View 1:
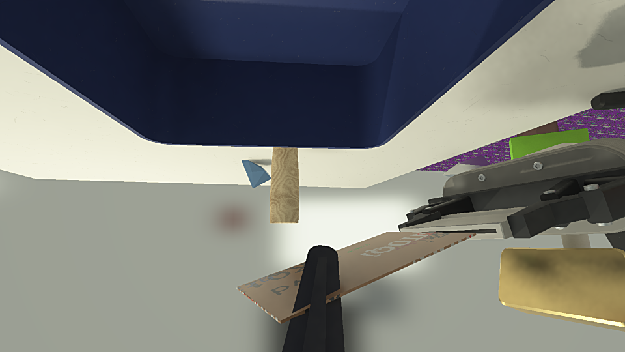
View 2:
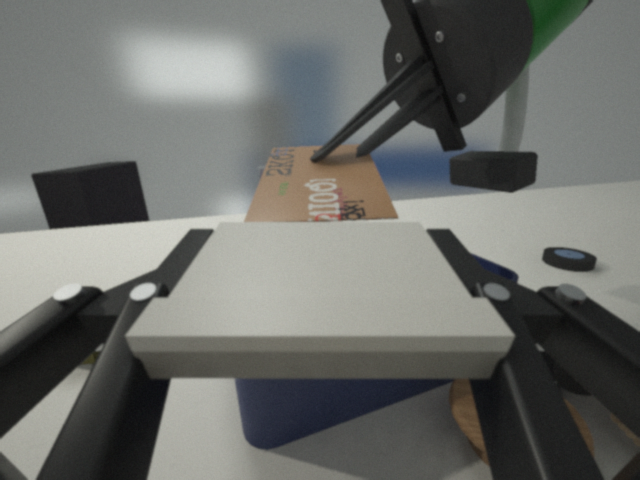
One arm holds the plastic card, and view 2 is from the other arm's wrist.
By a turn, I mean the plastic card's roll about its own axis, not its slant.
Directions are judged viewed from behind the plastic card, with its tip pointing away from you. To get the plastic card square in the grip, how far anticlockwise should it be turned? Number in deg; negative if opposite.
-30
